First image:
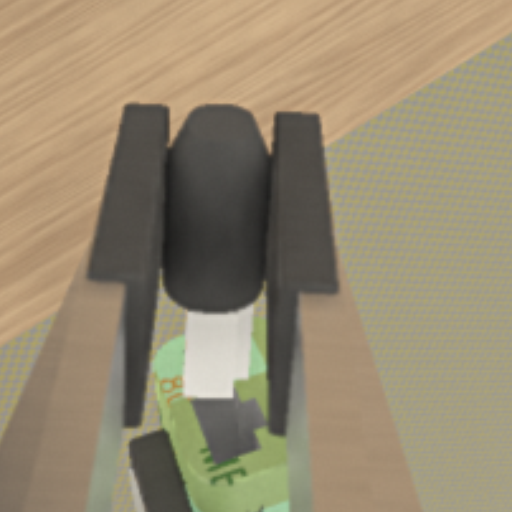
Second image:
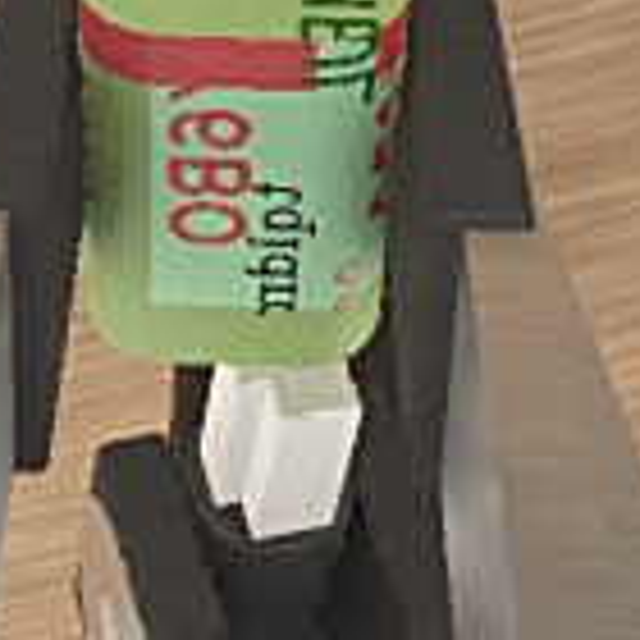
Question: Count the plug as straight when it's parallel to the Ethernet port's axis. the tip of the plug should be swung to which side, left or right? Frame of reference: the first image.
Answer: right

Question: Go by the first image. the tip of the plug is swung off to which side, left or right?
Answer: left

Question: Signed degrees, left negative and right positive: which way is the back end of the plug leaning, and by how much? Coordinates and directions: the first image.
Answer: +7°

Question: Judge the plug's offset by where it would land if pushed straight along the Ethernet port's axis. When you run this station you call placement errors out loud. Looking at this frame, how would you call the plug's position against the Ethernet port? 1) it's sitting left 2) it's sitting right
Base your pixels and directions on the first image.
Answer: 1

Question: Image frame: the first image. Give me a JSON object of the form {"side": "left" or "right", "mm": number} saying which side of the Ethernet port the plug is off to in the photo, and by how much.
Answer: {"side": "left", "mm": 1.6}

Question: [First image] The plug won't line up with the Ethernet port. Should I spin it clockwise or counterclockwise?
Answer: Spin it 18° counterclockwise.

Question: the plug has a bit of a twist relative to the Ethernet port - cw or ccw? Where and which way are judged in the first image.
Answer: cw

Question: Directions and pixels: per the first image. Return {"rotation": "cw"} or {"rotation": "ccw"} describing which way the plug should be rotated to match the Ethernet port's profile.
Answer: {"rotation": "ccw"}
